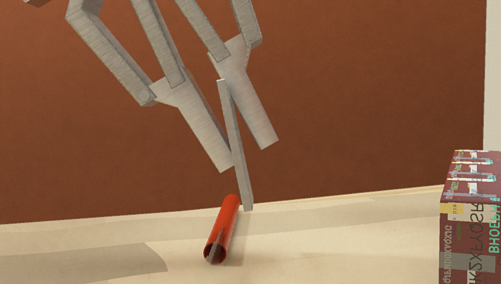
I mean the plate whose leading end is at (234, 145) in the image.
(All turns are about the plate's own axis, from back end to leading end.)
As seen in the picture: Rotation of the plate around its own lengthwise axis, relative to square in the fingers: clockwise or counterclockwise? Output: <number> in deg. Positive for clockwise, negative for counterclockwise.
17
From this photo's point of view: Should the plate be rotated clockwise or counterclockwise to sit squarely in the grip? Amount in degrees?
17° counterclockwise
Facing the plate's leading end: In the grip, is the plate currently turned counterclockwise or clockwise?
clockwise
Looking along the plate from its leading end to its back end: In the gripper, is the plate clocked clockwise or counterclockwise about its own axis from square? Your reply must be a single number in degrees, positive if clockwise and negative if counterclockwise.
17
